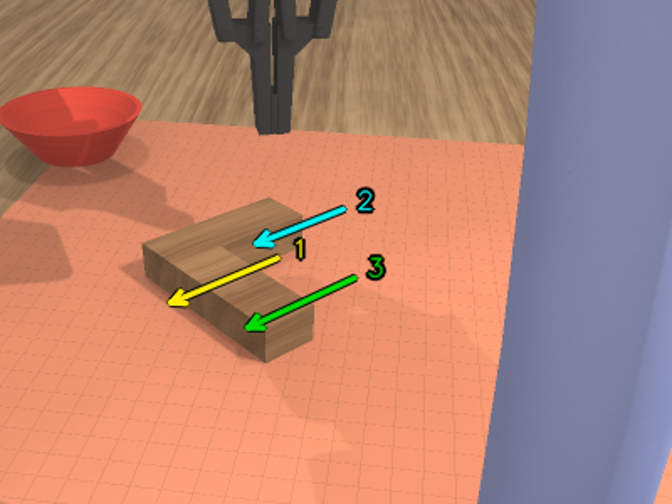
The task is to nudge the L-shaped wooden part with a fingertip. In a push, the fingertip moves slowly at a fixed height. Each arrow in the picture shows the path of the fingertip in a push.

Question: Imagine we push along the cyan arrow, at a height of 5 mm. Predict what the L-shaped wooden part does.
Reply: It slides, and turns counterclockwise by about 10° (seen from above).
